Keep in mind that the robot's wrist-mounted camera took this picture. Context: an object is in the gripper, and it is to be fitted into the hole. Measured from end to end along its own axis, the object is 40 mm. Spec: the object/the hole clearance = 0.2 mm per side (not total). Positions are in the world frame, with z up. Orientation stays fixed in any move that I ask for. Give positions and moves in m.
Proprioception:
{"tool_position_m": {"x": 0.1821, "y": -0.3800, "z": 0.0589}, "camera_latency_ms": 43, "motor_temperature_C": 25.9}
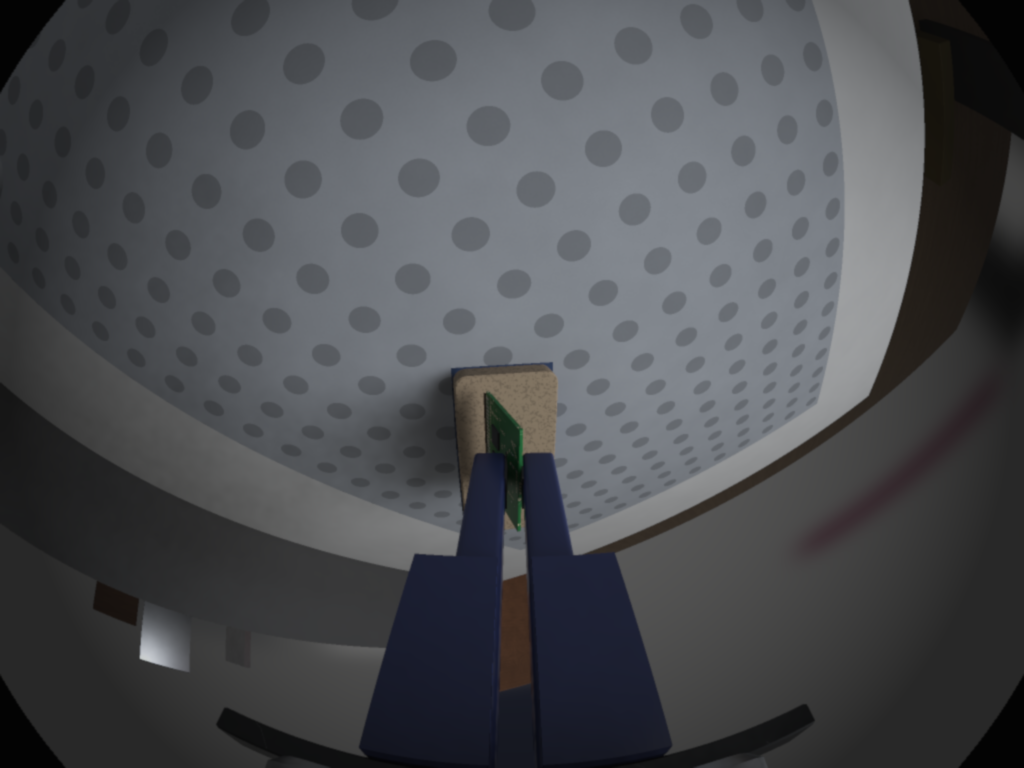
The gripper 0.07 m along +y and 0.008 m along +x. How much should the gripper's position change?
{"x": 0.0080, "y": 0.0700, "z": 0.0000}
